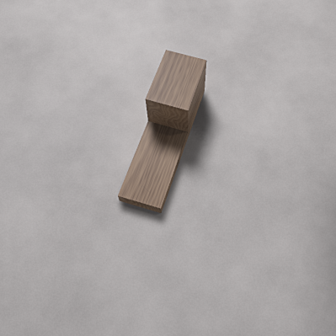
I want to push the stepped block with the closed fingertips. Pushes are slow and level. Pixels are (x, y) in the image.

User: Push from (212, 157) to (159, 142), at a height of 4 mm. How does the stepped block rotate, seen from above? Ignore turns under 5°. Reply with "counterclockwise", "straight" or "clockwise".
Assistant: clockwise
